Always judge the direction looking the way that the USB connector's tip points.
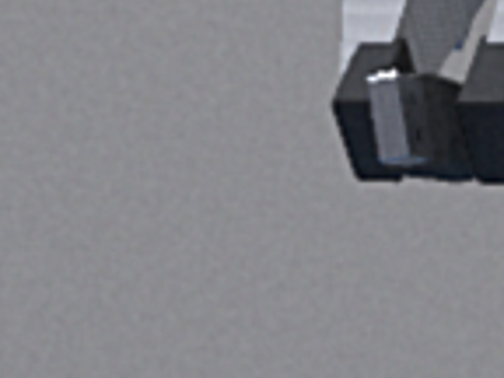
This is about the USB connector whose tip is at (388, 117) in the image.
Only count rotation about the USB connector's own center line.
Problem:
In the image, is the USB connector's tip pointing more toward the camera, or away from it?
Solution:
toward
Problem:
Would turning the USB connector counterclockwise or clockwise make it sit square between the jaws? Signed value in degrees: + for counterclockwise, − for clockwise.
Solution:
12.0
